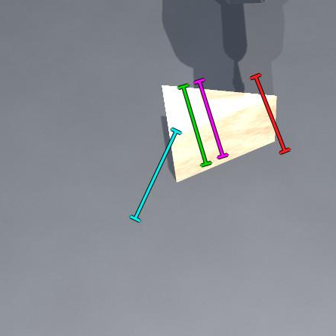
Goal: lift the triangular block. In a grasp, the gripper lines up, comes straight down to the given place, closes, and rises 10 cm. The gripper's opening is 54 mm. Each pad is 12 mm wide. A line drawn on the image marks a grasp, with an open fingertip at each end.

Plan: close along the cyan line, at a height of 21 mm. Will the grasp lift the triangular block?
No.
